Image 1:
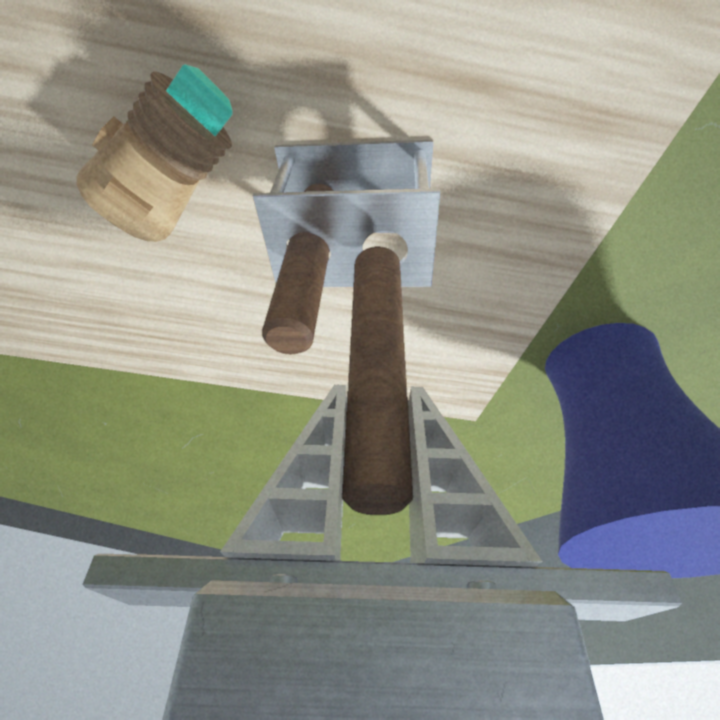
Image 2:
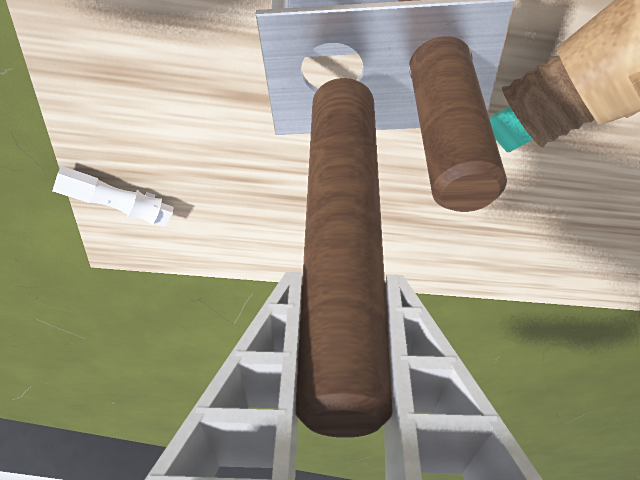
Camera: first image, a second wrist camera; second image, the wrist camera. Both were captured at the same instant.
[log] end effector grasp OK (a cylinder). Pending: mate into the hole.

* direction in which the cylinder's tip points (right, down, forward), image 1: [0.03, -0.78, 0.63]
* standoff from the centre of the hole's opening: 10.6 mm
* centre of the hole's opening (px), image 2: (332, 70)

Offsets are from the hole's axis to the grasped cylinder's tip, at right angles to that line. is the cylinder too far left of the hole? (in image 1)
yes
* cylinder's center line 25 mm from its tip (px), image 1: (377, 308)
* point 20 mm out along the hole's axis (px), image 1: (384, 282)

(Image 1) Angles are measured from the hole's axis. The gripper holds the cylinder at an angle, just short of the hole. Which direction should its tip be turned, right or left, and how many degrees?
Right, 2 degrees

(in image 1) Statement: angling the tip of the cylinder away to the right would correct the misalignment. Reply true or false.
true
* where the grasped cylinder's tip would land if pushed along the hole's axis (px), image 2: (342, 76)
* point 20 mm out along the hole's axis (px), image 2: (333, 116)
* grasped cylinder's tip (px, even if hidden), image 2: (343, 100)

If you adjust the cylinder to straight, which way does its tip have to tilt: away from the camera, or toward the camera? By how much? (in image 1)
Away from the camera, 2 degrees

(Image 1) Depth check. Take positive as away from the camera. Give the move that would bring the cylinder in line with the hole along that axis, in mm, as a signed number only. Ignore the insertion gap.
+2.2

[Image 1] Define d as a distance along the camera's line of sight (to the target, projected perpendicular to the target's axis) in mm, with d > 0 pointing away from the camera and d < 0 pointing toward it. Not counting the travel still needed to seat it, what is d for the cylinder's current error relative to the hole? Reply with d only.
-2.2
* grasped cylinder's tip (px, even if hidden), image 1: (377, 262)
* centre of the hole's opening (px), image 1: (385, 251)
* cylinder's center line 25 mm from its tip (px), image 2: (343, 161)
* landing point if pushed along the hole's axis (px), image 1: (378, 245)
